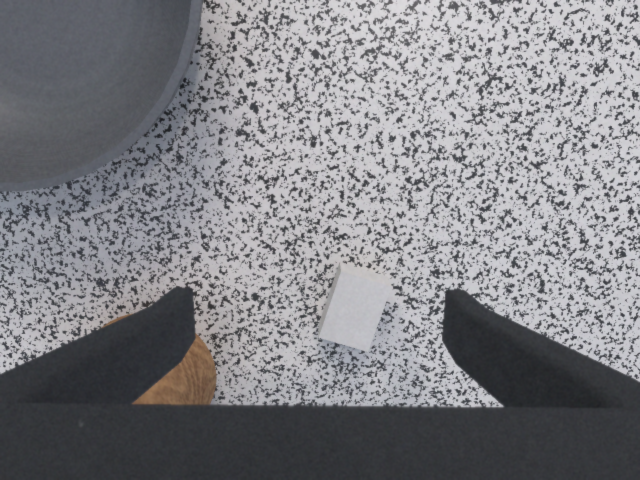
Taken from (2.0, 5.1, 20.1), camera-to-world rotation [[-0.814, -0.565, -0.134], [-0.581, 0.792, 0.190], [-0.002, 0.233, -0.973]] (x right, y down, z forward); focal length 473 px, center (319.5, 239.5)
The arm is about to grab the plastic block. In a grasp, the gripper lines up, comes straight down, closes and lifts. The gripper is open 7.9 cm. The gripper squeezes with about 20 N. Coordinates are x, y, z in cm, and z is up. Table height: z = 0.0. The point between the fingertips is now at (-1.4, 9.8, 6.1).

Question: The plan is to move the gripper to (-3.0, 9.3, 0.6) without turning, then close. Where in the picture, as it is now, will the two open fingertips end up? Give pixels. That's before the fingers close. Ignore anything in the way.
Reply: (265, 276) and (447, 278)

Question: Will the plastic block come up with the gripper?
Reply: Yes

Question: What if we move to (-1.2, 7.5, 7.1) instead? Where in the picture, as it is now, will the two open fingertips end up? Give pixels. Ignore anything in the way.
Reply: (222, 264) and (498, 266)

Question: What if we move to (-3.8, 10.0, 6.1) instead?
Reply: (254, 358) and (497, 360)

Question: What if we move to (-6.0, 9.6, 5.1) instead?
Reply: (318, 370) and (544, 372)

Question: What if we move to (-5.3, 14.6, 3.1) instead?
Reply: (233, 428) and (427, 430)

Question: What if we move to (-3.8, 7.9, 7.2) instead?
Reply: (289, 323) and (557, 325)

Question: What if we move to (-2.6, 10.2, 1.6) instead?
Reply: (242, 294) and (433, 296)
